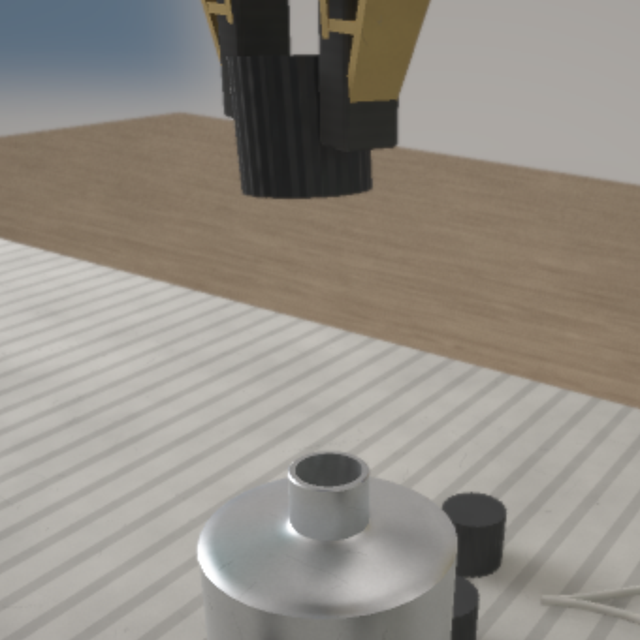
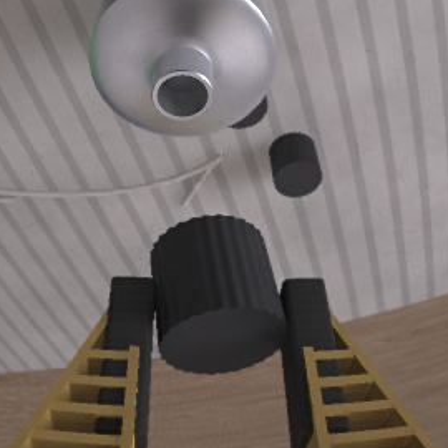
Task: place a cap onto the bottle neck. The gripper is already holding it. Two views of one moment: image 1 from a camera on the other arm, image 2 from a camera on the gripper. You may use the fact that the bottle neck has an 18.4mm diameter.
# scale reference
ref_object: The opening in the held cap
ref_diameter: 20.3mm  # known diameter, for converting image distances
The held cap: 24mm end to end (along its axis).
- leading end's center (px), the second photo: [207, 253]
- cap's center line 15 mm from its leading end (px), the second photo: [217, 308]
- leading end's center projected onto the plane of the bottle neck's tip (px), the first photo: [314, 459]
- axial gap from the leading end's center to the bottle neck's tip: 60.1 mm
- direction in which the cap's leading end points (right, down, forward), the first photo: [0.02, 0.91, 0.42]
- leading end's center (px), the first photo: [307, 190]
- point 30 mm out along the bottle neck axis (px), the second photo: [181, 163]
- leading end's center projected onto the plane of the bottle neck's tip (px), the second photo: [202, 96]
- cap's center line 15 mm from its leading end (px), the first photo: [301, 107]

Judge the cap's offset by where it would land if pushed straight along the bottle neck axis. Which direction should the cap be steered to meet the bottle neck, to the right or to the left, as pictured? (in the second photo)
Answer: It should be steered to the left.

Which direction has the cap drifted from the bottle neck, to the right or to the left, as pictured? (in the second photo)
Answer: It has drifted to the right.
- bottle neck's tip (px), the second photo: [182, 96]
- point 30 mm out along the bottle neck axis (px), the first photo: [327, 344]
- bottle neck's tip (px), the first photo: [328, 469]

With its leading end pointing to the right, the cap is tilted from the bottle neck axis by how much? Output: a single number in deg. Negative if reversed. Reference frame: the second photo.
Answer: -7

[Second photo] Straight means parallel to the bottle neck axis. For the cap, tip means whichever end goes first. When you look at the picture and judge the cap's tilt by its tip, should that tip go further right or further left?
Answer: The tip should go further right.

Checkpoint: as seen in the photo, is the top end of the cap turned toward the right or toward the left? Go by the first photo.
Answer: left
